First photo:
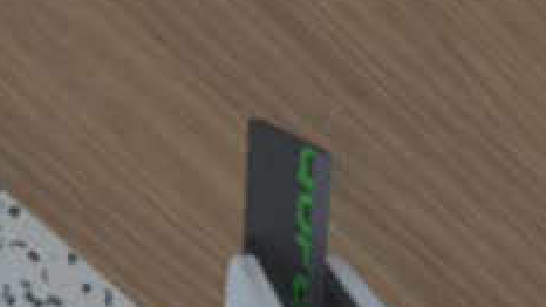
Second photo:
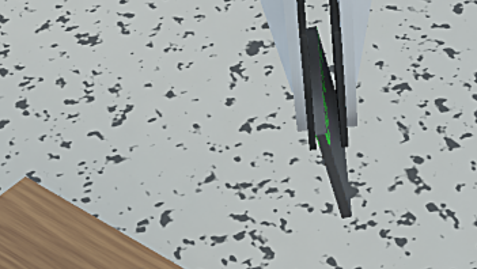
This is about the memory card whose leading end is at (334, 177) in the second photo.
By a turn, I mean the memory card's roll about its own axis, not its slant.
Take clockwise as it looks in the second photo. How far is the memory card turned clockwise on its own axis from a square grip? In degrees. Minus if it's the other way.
-9
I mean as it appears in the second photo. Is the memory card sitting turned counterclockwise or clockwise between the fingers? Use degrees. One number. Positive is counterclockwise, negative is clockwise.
9
